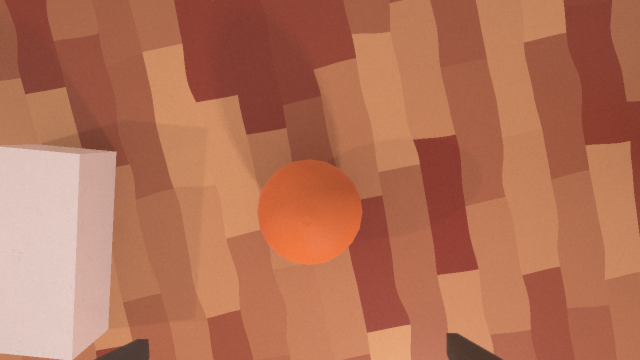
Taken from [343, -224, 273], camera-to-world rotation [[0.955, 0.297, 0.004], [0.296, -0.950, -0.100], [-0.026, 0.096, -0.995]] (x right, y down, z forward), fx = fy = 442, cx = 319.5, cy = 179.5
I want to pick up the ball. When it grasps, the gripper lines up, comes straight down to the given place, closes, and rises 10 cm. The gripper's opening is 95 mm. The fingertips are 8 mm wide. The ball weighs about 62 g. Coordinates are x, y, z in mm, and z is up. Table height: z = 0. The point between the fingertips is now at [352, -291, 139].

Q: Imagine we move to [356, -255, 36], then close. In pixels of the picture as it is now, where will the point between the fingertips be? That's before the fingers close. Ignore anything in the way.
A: [338, 199]

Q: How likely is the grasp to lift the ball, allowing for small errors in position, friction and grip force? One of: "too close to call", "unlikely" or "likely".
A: too close to call
